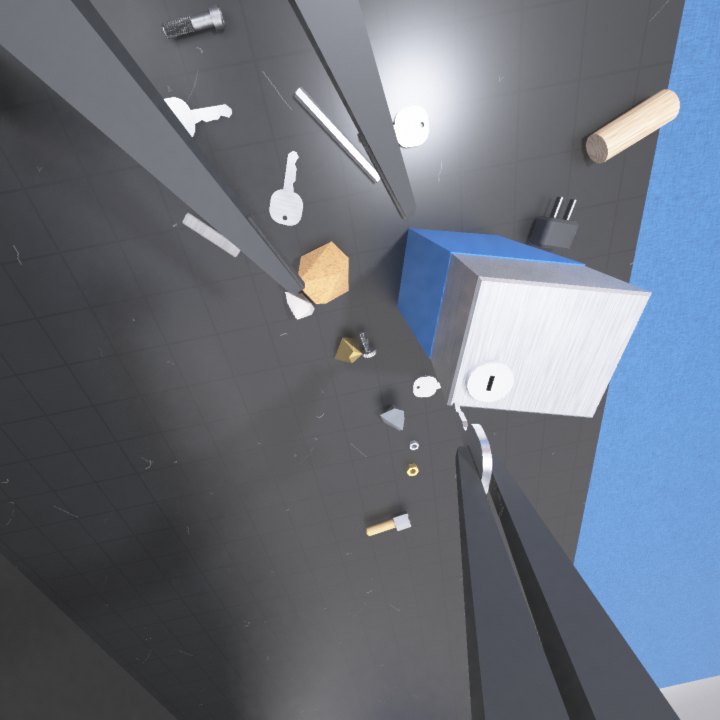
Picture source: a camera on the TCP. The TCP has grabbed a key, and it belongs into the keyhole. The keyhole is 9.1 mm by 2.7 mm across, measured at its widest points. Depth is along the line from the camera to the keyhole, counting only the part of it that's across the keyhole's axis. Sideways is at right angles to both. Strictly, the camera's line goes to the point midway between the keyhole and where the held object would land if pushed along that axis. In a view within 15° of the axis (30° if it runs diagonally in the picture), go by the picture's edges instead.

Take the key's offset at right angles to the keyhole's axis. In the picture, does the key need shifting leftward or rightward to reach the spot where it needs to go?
It needs shifting rightward.

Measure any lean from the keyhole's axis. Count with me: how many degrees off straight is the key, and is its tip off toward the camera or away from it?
3 degrees, away from the camera.

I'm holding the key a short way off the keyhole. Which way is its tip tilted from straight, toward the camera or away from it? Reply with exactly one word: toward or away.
away

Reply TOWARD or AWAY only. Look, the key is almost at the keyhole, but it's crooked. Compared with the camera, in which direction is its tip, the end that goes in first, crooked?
AWAY
